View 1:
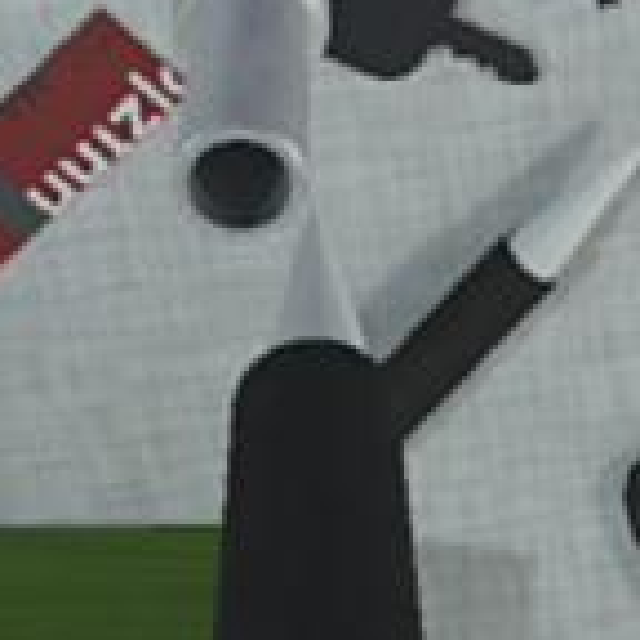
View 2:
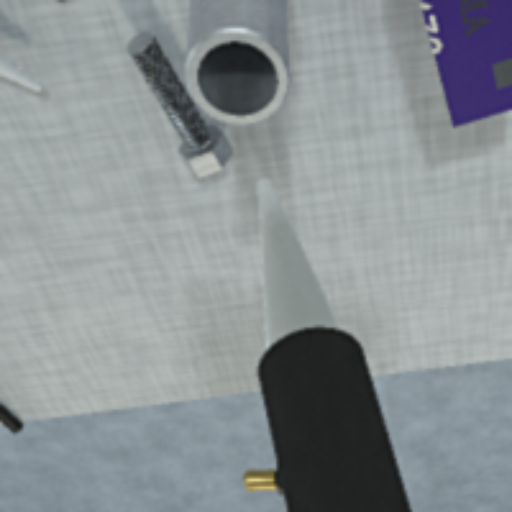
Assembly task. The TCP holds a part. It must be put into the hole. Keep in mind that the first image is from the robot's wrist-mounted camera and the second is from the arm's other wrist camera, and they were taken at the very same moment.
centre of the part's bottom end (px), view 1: (312, 225)
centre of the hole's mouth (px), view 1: (239, 185)
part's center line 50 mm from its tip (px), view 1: (316, 533)
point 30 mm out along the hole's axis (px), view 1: (226, 365)
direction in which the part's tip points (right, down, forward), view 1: [0.00, -0.26, 0.97]
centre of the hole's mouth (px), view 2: (238, 80)
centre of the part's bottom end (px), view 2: (264, 184)
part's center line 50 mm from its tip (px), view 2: (337, 465)
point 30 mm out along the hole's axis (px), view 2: (237, 221)
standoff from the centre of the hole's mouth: 13 mm
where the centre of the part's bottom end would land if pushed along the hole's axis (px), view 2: (263, 129)
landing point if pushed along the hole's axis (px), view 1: (312, 157)
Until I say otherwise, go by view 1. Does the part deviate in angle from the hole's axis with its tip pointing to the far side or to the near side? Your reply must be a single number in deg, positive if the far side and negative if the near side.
+8.8
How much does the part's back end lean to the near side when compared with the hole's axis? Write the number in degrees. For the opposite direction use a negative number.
+8.8
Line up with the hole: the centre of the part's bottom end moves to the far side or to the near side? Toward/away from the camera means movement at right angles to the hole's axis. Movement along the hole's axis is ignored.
far side
